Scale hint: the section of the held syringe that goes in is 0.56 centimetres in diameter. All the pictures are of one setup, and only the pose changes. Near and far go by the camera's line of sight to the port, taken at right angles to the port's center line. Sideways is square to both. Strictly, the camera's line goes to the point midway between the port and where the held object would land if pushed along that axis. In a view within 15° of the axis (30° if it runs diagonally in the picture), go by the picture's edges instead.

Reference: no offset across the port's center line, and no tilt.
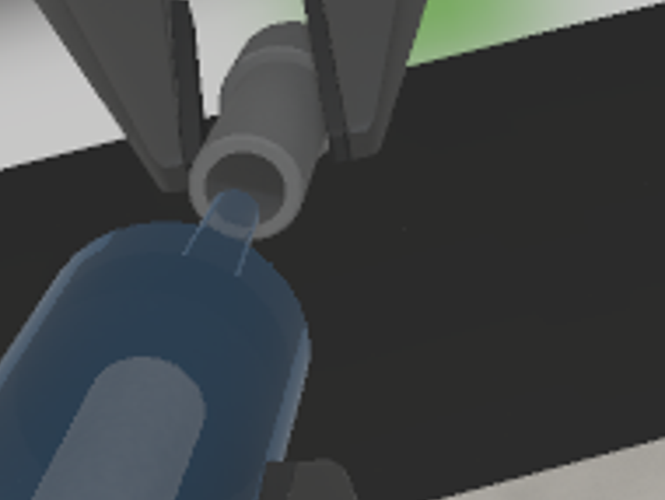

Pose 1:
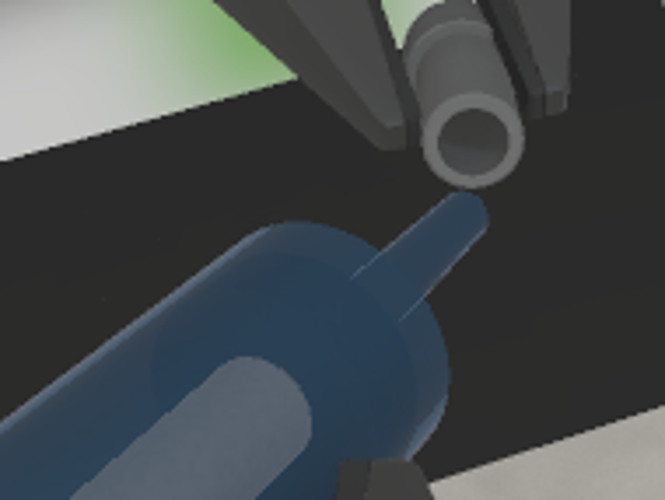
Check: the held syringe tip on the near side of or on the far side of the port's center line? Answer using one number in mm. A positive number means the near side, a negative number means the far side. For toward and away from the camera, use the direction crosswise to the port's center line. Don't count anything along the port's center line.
+3.4
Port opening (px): x=473, y=142
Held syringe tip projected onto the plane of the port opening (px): x=451, y=115
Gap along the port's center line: 26.1 mm

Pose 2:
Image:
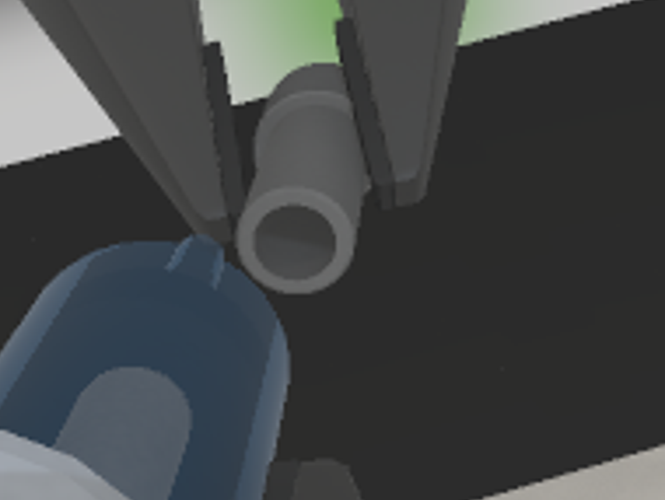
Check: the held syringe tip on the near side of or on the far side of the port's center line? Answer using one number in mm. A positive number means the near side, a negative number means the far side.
-4.0
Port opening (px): x=294, y=243
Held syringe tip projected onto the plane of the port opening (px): x=200, y=256
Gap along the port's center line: 0.4 mm

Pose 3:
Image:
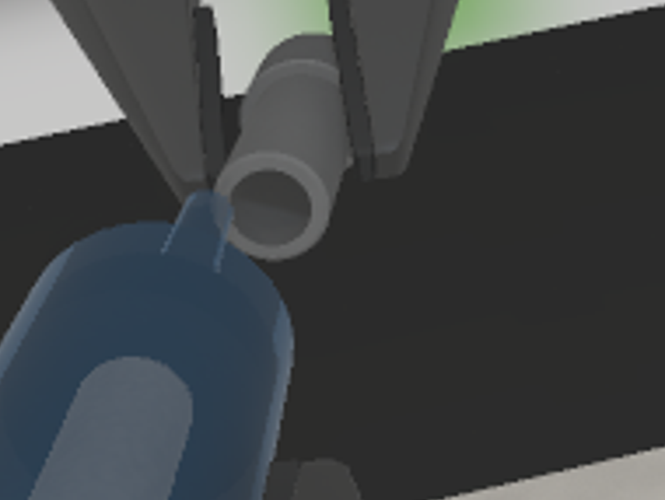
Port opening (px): x=270, y=208
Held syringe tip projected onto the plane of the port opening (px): x=210, y=207
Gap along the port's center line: 1.2 mm

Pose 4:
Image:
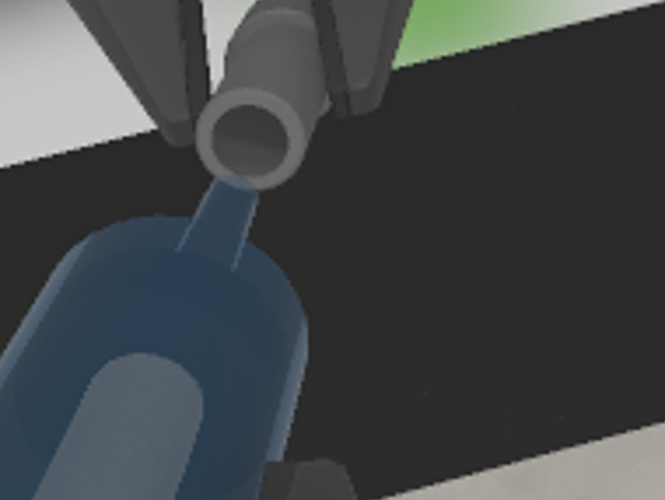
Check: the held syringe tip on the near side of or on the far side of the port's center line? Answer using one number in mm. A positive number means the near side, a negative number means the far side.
-0.2
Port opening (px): x=249, y=141
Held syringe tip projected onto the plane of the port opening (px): x=256, y=146
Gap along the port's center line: 12.3 mm

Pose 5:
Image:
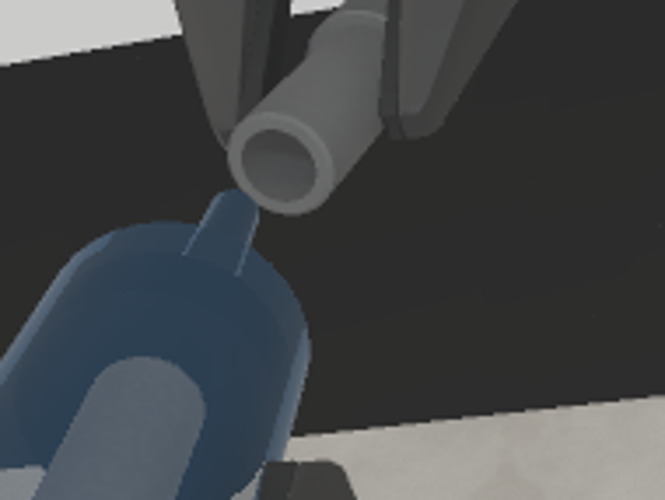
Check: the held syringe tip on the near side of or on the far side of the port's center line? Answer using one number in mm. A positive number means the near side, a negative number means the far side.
-2.3
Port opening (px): x=278, y=166
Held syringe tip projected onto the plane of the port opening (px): x=264, y=179
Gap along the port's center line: 6.4 mm

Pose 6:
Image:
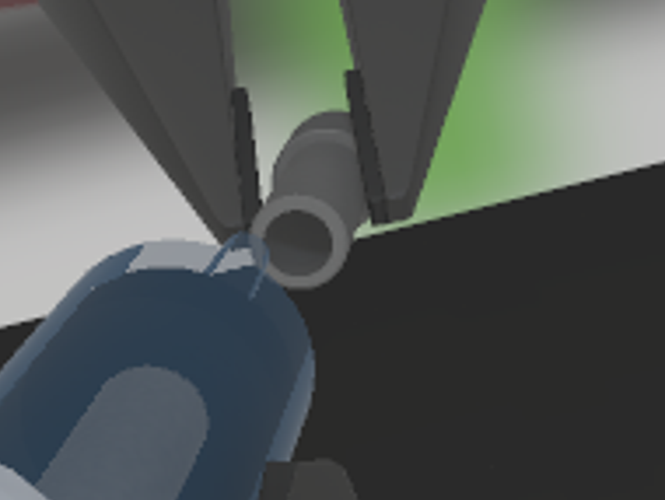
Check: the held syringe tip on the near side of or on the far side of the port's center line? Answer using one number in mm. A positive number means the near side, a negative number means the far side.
+6.4
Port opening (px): x=297, y=243
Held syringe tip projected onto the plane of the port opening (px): x=290, y=177
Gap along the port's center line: 25.1 mm

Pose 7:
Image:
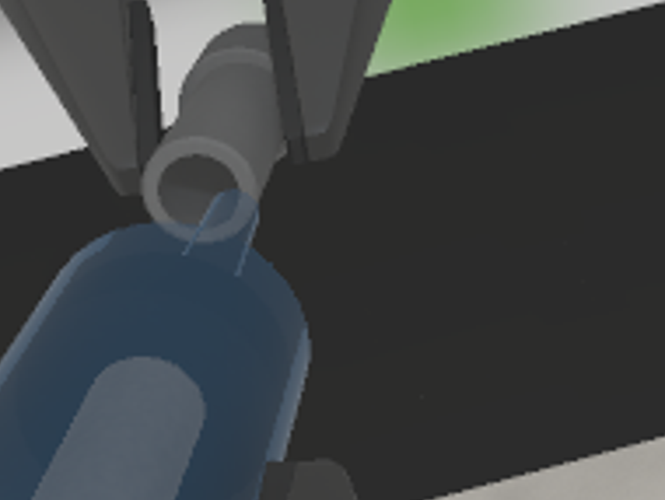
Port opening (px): x=198, y=192
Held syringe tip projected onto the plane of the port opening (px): x=243, y=194
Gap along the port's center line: 4.1 mm
